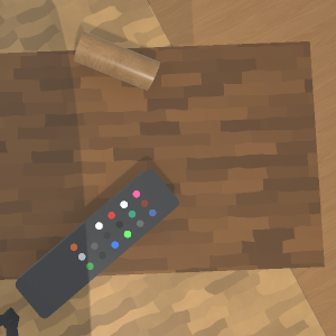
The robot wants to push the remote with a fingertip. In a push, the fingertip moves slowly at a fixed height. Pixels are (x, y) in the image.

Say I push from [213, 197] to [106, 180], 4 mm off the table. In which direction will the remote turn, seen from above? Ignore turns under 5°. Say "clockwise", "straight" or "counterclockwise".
counterclockwise
